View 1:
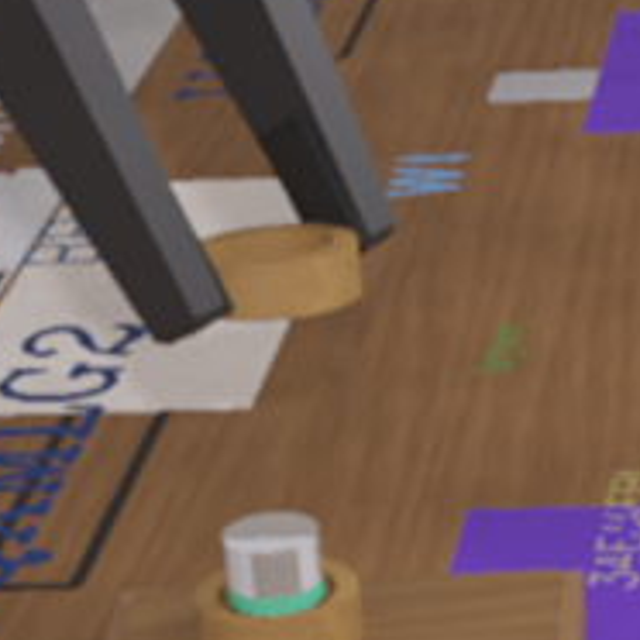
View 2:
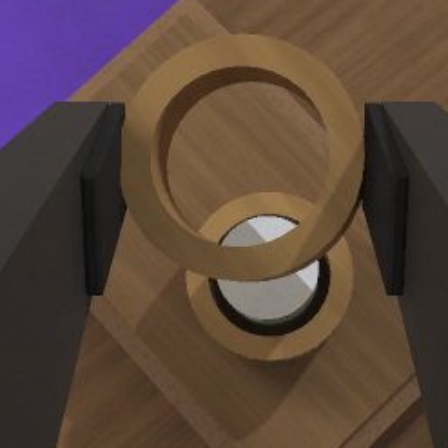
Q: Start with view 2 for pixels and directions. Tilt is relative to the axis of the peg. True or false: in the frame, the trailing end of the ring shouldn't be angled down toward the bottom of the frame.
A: True
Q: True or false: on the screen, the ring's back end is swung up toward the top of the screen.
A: False
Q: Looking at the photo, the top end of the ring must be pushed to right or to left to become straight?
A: right
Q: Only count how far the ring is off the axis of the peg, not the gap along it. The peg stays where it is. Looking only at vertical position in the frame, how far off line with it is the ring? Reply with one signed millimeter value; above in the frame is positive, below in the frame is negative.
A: +8 mm
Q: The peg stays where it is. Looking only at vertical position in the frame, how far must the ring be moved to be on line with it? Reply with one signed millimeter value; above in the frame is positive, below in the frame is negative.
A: -8 mm
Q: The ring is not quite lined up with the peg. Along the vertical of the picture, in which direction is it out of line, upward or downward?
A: Upward
